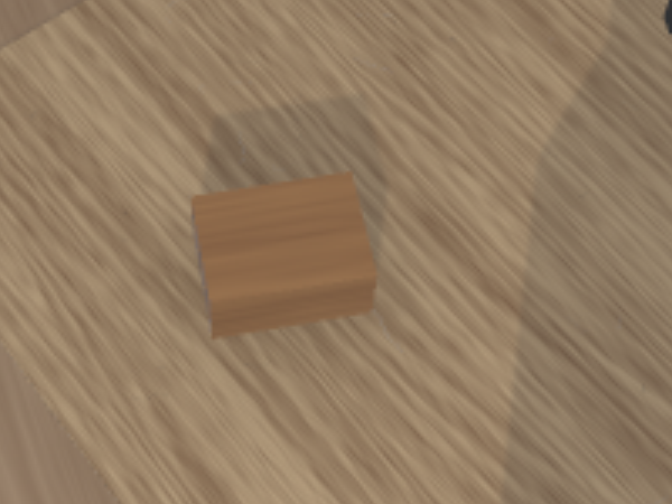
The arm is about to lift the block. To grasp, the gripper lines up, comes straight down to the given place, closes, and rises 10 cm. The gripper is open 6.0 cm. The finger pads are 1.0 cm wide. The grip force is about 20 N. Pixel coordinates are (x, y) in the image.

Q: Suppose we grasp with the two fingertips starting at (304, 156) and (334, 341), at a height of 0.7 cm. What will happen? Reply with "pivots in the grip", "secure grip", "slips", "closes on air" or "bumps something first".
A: secure grip
